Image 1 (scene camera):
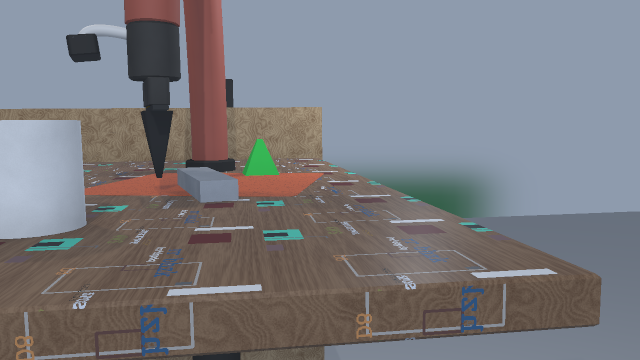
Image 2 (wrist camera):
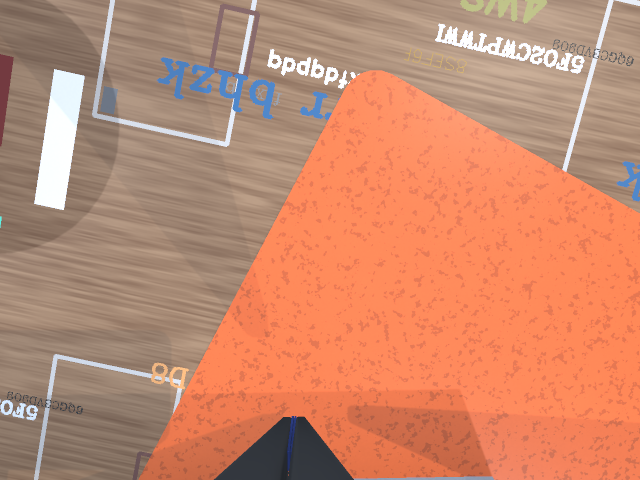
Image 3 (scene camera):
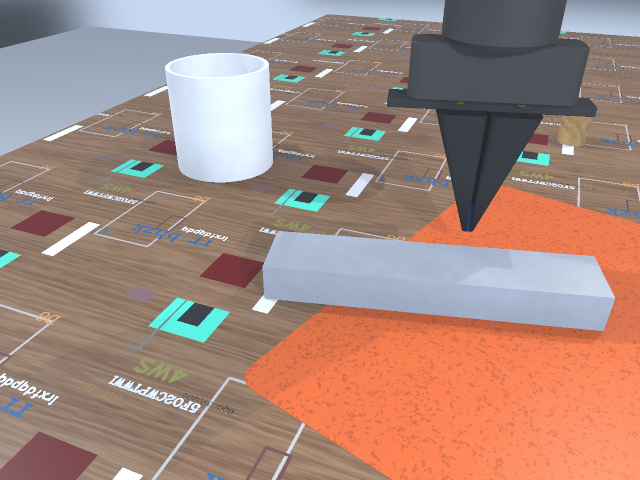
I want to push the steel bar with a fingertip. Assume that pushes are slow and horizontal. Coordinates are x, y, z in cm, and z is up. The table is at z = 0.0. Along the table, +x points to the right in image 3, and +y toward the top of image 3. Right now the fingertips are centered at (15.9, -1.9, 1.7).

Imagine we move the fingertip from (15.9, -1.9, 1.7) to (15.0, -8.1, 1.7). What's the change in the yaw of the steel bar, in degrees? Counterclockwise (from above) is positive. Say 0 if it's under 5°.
-20
